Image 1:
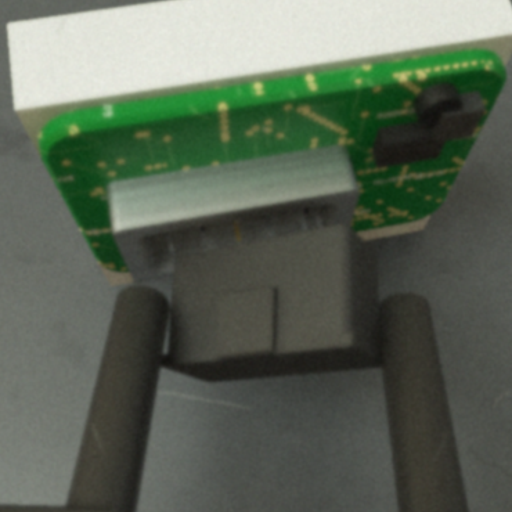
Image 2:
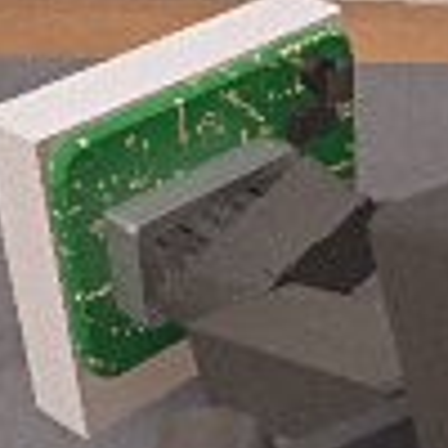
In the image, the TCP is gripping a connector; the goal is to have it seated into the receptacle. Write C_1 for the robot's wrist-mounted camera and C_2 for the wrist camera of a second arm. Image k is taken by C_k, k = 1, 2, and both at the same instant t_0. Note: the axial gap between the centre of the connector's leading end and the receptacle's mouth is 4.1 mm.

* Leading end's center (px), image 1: (274, 255)
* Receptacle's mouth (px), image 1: (240, 240)
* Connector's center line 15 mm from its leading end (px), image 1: (272, 340)
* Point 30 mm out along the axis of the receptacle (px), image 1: (275, 408)
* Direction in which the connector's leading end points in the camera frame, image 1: [0.02, -0.95, 0.31]
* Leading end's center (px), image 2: (261, 234)
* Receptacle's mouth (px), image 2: (225, 238)
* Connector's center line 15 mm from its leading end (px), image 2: (303, 274)
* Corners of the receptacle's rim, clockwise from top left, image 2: (151, 238), (287, 169), (292, 238), (160, 310)
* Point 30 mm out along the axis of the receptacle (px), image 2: (342, 298)
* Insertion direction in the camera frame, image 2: [-0.76, -0.42, 0.50]
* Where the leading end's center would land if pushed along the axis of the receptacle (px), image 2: (245, 227)
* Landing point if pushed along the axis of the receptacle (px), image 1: (269, 234)

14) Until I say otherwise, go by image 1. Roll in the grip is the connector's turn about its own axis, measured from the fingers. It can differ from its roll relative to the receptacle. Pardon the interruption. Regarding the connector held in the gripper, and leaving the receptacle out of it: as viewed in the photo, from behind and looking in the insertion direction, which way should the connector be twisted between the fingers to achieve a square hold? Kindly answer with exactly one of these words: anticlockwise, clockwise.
clockwise

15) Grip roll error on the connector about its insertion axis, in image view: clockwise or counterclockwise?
counterclockwise

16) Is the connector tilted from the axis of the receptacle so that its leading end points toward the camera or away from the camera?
Toward

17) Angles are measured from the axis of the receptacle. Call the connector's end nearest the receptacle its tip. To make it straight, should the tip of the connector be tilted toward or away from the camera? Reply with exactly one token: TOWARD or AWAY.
AWAY

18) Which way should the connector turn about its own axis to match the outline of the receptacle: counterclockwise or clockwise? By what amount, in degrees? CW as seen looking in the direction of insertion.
Clockwise, 30.4°

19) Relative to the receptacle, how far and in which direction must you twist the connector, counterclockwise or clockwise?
Twist it 30.4° clockwise.

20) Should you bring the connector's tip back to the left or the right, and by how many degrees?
The left, 13.4°

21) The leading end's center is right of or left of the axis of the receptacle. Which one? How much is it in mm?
Right, 5.1 mm
